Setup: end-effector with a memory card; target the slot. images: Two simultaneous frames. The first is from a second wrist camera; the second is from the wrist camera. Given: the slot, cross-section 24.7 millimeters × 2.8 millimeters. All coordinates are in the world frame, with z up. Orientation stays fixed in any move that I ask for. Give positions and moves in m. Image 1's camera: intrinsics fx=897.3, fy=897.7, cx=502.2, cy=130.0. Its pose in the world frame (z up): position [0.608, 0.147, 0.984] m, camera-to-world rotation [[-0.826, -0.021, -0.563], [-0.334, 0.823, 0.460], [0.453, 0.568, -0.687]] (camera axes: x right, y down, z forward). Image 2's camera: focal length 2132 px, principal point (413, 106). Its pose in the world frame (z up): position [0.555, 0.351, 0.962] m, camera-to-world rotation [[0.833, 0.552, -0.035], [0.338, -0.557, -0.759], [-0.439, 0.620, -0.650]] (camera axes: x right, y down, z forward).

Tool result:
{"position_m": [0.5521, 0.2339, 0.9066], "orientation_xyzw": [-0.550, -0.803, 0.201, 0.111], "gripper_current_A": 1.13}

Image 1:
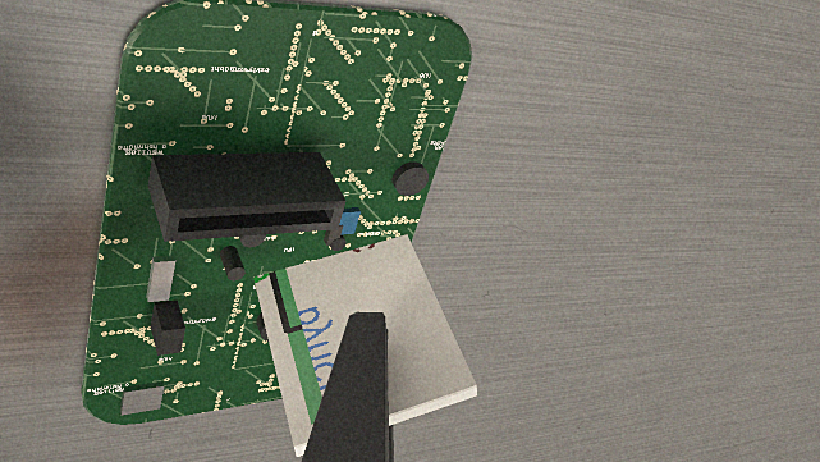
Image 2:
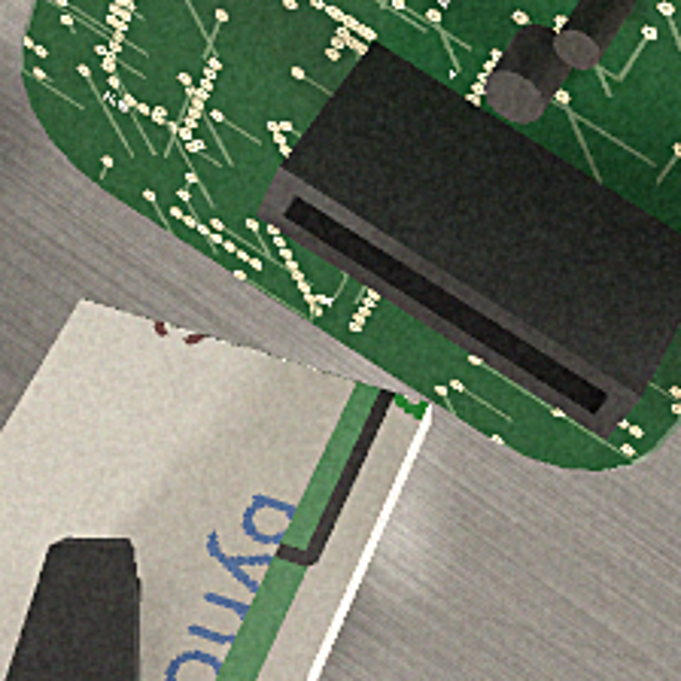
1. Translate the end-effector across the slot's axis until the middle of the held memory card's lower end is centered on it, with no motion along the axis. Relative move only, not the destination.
[0.0084, 0.0010, 0.0000]
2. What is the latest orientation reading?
[-0.550, -0.803, 0.201, 0.111]
